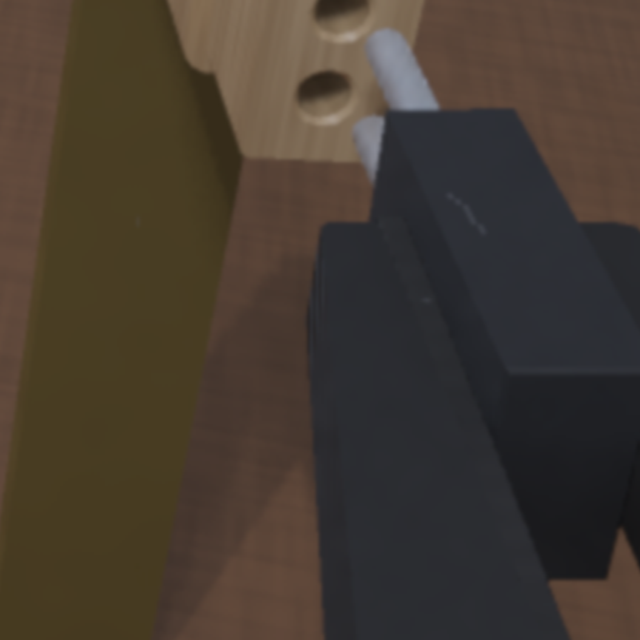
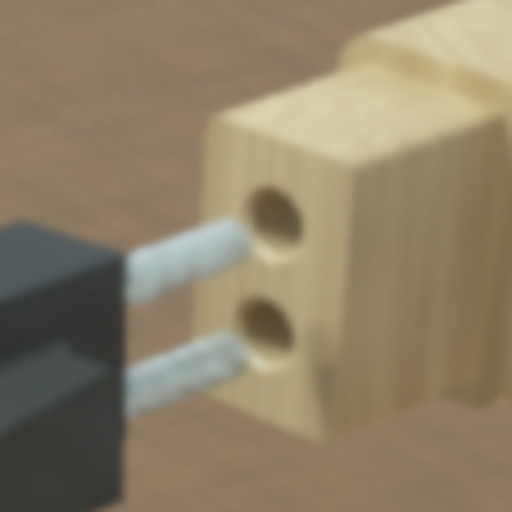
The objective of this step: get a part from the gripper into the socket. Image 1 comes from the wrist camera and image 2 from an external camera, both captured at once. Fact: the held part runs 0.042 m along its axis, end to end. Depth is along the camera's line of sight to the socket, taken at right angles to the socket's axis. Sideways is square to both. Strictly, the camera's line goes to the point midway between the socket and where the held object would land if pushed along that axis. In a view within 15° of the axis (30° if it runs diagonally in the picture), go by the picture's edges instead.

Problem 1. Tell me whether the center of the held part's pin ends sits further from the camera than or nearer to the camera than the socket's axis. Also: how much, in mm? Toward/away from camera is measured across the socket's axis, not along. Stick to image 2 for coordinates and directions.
2.0 mm nearer

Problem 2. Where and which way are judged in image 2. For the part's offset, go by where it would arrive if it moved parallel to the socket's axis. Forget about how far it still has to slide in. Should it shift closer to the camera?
No

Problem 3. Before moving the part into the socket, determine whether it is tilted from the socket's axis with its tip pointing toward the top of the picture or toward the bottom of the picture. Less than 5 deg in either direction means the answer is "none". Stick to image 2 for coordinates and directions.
none

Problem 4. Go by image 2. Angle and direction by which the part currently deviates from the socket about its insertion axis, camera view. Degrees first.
4° counterclockwise

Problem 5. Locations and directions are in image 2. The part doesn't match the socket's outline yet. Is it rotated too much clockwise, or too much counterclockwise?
It's rotated too much counterclockwise.
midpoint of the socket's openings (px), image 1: (334, 56)
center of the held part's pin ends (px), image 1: (378, 89)
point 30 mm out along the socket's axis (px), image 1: (436, 292)
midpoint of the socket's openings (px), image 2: (268, 279)
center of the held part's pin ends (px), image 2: (231, 299)
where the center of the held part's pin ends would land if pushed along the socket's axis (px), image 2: (291, 276)
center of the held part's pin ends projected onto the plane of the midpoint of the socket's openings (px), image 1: (359, 48)

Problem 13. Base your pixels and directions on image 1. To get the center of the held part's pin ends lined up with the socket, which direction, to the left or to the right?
left

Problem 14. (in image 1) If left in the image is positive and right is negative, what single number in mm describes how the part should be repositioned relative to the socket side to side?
+2.1 mm
